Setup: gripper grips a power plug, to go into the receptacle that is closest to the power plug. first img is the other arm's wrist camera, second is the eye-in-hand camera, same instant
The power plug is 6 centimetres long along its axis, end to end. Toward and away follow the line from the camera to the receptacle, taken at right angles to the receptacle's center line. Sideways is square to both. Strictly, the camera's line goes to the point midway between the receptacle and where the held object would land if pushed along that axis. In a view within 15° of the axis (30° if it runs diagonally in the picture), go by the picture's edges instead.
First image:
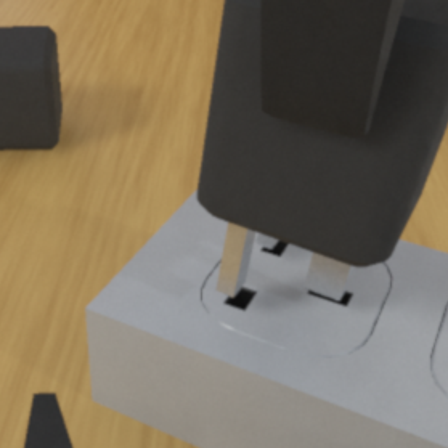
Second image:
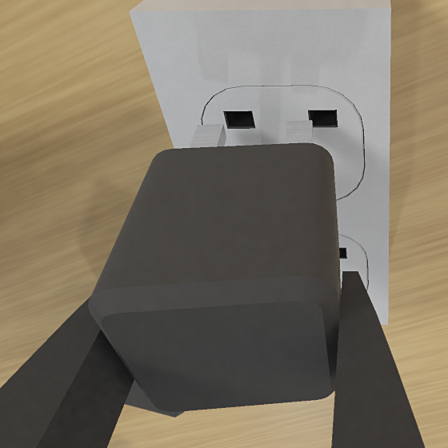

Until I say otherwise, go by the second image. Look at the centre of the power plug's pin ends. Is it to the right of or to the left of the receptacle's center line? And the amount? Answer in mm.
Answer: 5.3 mm left
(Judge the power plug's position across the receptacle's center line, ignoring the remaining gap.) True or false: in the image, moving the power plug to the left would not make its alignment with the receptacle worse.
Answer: False
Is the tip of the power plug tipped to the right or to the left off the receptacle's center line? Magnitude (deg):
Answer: 5 degrees left
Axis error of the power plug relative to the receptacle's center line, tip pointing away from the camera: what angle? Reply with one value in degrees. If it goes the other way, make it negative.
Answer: -1
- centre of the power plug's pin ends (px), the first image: [290, 278]
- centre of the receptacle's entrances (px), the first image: [298, 283]
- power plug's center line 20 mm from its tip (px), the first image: [311, 197]
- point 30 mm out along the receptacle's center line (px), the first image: [321, 166]
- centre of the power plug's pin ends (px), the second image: [262, 158]
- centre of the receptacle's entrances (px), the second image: [286, 149]
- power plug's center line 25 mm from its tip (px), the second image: [252, 223]
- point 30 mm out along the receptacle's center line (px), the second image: [267, 221]
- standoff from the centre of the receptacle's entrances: 5.0 mm
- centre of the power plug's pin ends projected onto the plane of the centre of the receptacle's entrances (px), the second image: [265, 148]
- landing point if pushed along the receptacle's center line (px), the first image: [287, 296]
